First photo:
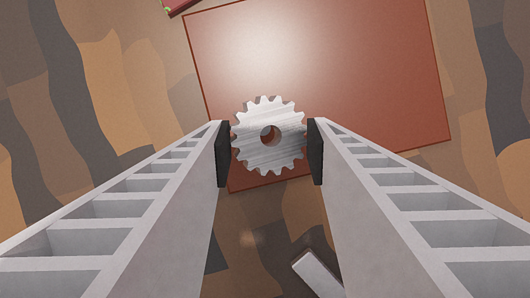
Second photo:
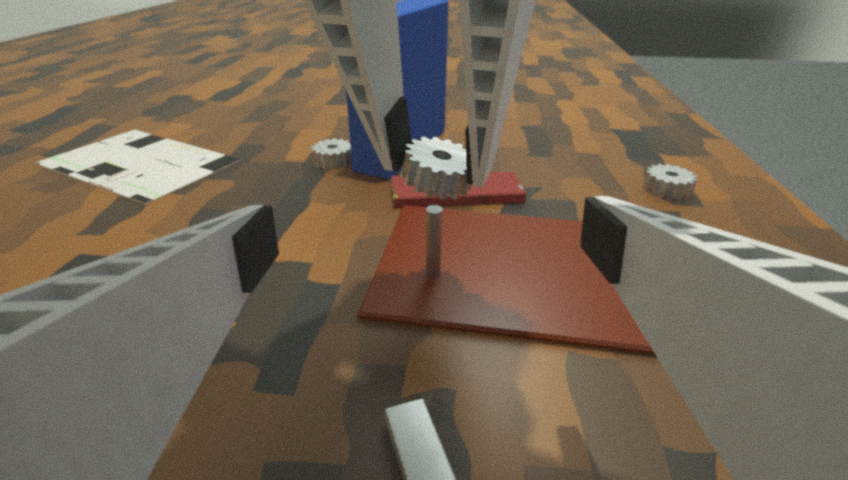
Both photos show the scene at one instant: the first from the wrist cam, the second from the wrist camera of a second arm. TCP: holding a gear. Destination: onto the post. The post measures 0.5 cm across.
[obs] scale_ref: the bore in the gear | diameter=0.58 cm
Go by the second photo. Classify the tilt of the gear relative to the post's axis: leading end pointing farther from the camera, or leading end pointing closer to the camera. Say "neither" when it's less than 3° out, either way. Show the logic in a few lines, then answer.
If it were straight, the gear would be seen about 64° from end-on
It's seen about 60° from end-on
Its tail end leans 64 - 60 = 4° closer to the camera, so its leading end points farther from the camera
Final answer: farther

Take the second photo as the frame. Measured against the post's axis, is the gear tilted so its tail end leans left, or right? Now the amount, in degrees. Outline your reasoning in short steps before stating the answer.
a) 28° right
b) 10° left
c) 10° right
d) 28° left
Leading end at (436, 179)
10 mm back along its center line: (443, 149)
If it were straight, that would be at (436, 147)
The difference has a component of 6.5 px right
At about 3.52 px/mm, that's 6.5 / 3.52 = 1.8 mm
Its tail end leans asin(1.8 / 10) = 10° that way, so its leading end points left
Final answer: c

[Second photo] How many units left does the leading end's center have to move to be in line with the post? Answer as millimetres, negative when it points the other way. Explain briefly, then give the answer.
Leading end at (436, 179), post at (434, 209)
Gap along the axis ≈ 10.8 mm
Pushed straight on, it lands at (435, 211)
Its miss has a component of 1.1 px right
Scale that way ≈ 3.23 px/mm
Offset = 1.1 / 3.23 = 0.3 mm
Final answer: 0.3

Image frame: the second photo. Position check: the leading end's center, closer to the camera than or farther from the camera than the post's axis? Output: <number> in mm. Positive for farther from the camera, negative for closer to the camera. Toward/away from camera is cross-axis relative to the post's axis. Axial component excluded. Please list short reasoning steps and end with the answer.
Leading end at (436, 179), post at (434, 209)
Gap along the axis ≈ 10.8 mm
Pushed straight on, it lands at (435, 211)
Its miss has a component of 1.9 px closer to the camera
Scale that way ≈ 1.59 px/mm
Offset = 1.9 / 1.59 = 1.2 mm
Final answer: -1.2
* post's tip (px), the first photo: (262, 127)
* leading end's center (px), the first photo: (264, 133)
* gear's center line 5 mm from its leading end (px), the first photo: (268, 135)
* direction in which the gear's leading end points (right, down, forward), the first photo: [-0.19, -0.12, 0.97]
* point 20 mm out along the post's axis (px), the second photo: (435, 148)
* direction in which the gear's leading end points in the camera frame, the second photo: [-0.19, 0.77, 0.61]
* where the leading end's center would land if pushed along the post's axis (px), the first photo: (265, 130)
